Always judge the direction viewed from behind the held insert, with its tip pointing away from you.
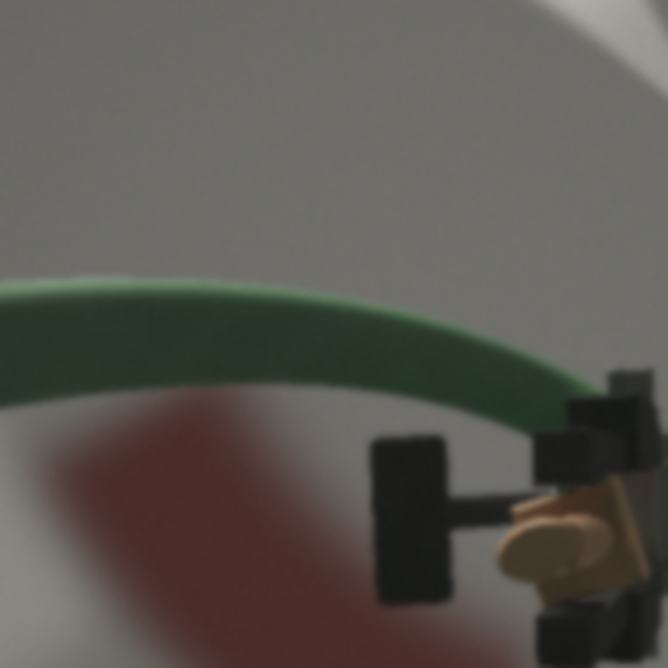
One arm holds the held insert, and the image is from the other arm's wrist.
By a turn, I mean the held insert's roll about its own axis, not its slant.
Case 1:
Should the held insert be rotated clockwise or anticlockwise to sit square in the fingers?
anticlockwise
